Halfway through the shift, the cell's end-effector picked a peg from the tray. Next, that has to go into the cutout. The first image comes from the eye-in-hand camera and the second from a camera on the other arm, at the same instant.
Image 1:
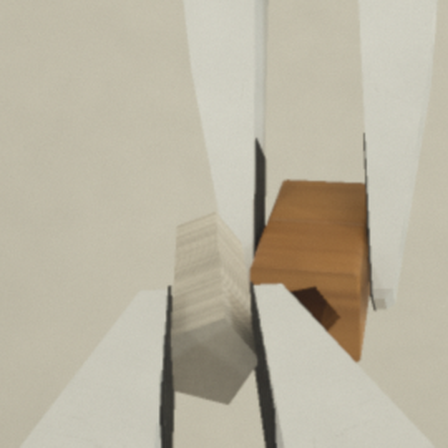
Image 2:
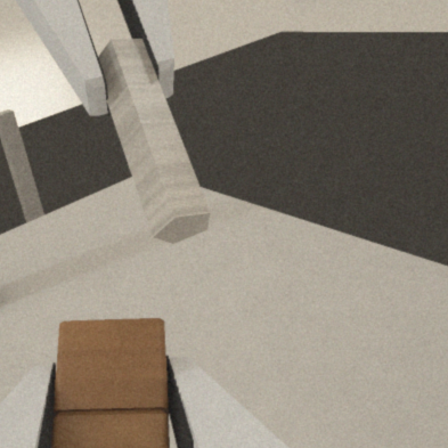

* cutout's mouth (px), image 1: (305, 315)
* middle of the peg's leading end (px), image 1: (206, 244)
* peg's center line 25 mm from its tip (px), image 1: (208, 290)
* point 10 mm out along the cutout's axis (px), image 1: (298, 340)
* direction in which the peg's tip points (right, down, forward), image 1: [0.01, -0.14, 0.99]
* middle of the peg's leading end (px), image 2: (183, 228)
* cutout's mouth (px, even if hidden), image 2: (115, 341)
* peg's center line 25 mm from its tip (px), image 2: (152, 142)
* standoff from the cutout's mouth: 15.4 mm
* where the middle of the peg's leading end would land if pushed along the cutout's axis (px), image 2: (187, 286)
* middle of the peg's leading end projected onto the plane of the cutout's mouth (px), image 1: (222, 210)

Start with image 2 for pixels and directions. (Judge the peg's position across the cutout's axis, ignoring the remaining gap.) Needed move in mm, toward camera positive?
-26.2 mm

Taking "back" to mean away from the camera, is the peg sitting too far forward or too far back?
too far forward

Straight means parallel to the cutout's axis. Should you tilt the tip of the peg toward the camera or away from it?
toward

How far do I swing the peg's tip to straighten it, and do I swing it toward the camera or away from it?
10°, toward the camera

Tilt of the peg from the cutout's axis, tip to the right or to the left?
right

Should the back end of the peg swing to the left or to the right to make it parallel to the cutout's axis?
right

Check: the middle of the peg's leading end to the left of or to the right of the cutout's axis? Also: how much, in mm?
17.3 mm right

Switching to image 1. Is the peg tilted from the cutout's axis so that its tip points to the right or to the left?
left
